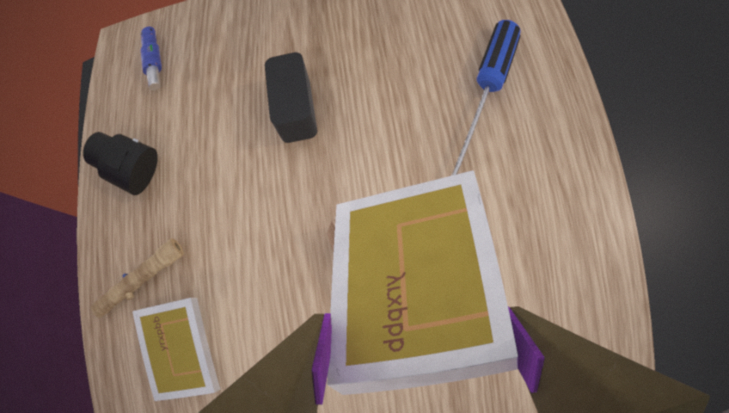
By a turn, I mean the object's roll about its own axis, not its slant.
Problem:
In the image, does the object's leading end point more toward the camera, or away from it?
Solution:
away
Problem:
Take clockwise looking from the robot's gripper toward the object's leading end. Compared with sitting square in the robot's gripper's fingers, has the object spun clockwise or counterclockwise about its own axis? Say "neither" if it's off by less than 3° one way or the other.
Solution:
counterclockwise
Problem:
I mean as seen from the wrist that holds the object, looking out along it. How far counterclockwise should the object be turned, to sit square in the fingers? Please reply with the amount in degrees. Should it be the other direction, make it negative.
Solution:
-18.3
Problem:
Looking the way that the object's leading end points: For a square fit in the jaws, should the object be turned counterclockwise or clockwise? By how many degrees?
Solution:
18.3° clockwise
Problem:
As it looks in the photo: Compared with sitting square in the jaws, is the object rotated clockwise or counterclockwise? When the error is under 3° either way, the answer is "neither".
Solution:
counterclockwise
